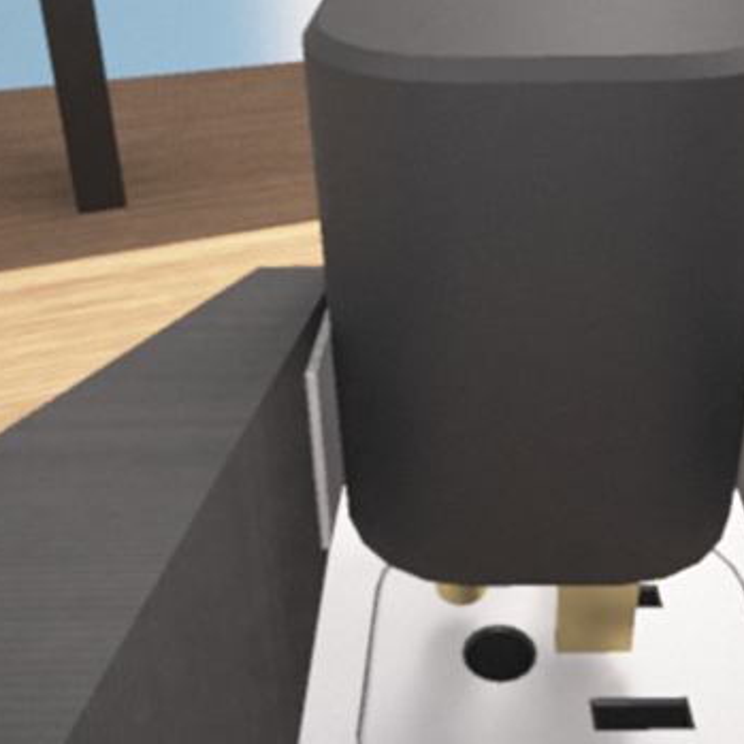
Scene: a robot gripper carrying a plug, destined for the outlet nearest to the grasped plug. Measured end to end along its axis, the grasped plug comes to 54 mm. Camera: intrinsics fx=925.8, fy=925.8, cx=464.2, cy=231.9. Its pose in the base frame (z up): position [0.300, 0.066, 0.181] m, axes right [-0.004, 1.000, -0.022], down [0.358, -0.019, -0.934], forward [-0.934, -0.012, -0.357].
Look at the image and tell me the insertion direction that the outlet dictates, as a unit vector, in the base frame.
[0.00, 0.00, -1.00]
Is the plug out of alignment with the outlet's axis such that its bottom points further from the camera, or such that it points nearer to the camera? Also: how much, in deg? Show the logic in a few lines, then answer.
If it were straight, the plug would be seen about 48° from end-on
It's seen about 41° from end-on
Its rear end leans 48 - 41 = 7° nearer to the camera, so its bottom points further from the camera
=> Further, 7 degrees
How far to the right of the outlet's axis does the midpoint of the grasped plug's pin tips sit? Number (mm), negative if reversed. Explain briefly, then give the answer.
Bottom at (527, 587), outlet at (568, 651)
Gap along the axis ≈ 2.1 mm
Pushed straight in, it lands at (526, 606)
Its miss has a component of 42.2 px to the left
Scale that way ≈ 11.43 px/mm
Offset = 42.2 / 11.43 = 3.7 mm
=> -3.7
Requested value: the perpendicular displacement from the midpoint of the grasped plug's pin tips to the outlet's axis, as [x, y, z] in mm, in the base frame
[5.3, 3.2, 0.0]
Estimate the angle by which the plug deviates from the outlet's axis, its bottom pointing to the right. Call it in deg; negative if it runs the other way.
-1
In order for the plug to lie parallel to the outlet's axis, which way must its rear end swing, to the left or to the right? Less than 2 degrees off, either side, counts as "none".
none
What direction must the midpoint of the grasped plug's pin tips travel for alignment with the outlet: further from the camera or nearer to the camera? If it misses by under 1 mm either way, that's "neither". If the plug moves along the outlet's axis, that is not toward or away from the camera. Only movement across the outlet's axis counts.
Nearer
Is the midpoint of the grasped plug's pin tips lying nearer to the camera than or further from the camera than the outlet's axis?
Further
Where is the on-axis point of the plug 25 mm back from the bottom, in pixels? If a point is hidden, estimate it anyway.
(532, 358)
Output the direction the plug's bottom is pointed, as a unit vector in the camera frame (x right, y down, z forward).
[0.01, 0.89, 0.46]
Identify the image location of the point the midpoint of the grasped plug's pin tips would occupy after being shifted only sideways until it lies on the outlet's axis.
(569, 631)
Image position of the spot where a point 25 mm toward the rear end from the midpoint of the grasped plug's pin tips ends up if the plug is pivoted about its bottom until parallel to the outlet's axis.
(527, 339)
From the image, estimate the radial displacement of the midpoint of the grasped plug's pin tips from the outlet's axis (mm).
6.2 mm
